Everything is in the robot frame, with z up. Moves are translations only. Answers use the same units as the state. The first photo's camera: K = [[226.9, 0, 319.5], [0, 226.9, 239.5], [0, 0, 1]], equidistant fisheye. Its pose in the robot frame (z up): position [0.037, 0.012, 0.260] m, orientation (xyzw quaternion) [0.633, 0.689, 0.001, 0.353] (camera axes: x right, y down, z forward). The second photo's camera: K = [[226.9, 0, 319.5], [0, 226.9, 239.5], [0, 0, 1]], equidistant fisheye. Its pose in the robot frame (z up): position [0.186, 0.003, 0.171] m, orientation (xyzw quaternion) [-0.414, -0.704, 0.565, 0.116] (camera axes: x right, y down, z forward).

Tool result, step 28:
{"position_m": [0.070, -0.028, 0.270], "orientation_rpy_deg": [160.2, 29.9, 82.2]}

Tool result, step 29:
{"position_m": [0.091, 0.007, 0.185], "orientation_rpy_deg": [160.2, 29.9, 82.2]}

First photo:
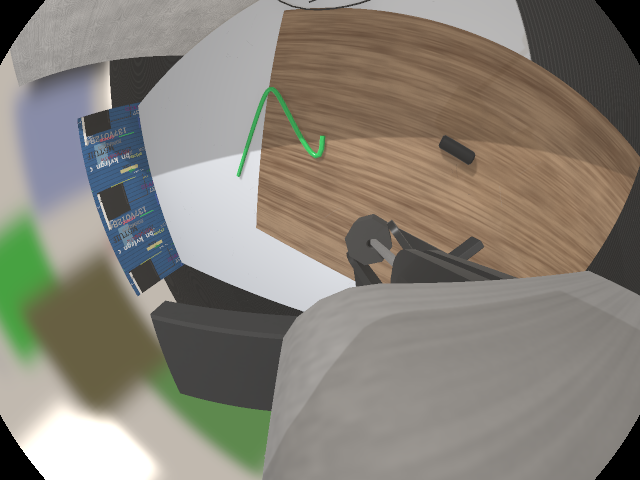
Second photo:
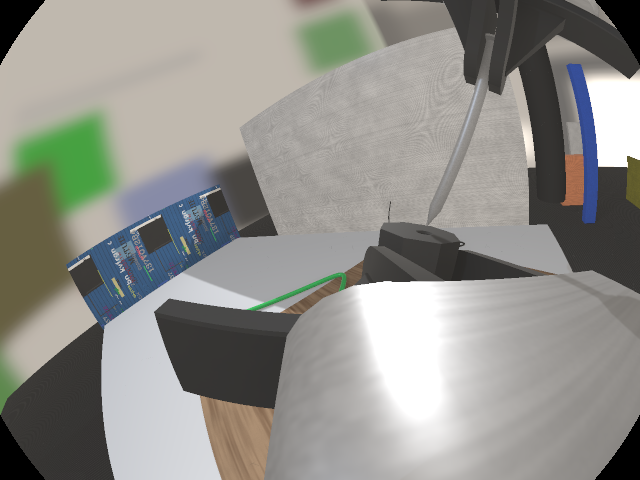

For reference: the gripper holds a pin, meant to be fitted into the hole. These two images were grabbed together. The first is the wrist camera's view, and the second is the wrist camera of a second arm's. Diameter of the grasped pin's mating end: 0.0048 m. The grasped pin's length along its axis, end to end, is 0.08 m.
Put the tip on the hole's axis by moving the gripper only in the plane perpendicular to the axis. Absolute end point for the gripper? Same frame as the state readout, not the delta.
[0.094, 0.007, 0.186]
